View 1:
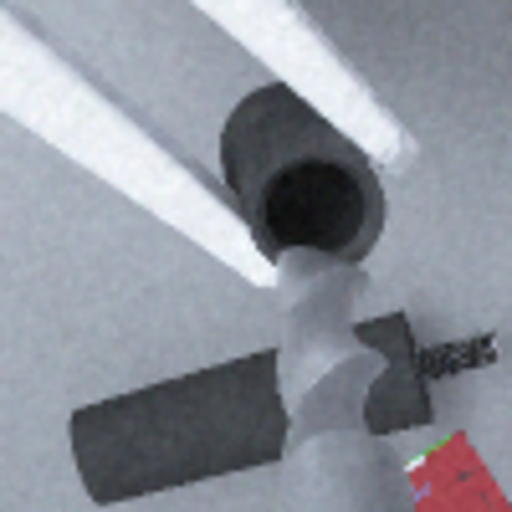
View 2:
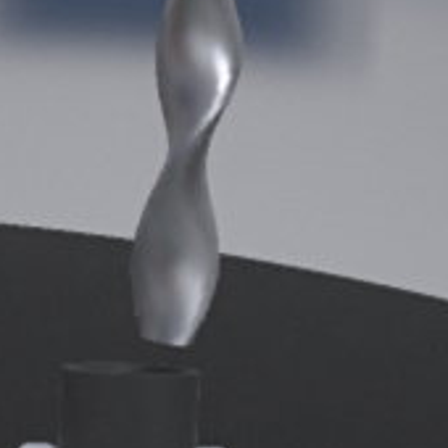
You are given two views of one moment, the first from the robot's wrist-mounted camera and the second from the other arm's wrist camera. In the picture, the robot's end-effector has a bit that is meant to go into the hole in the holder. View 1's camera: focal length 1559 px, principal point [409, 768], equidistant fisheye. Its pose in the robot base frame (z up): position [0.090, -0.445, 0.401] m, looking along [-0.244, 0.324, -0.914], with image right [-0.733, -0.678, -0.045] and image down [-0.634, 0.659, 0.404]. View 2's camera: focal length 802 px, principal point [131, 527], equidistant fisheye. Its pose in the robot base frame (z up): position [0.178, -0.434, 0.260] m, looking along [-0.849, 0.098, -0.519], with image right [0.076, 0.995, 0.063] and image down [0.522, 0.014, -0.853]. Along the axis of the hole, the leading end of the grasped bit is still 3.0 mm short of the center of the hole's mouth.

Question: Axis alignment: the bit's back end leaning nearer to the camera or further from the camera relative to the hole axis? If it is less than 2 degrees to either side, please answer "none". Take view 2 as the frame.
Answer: none
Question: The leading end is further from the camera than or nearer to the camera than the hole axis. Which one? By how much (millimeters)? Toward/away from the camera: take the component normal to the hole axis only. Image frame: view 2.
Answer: further, 4.8 mm
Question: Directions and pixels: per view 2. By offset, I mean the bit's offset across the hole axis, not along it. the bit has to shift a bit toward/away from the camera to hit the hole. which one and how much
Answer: toward, 4.8 mm
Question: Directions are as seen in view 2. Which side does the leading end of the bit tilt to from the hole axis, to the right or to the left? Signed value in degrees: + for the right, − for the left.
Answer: -4
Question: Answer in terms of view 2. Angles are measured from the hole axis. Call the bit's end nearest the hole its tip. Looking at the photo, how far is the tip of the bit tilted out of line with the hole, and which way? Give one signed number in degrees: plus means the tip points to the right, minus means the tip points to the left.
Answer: -4°
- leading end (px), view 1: [322, 272]
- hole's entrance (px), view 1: [316, 212]
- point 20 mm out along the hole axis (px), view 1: [335, 259]
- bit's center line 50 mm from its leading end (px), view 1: [341, 460]
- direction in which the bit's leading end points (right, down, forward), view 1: [-0.08, -0.58, 0.81]
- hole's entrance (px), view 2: [130, 368]
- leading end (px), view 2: [165, 340]
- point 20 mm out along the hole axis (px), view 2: [138, 186]
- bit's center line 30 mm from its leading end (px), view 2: [195, 86]
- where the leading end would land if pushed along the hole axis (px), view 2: [164, 366]
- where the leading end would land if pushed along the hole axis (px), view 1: [319, 264]
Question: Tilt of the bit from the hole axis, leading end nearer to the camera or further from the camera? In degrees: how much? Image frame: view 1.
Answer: 0 degrees
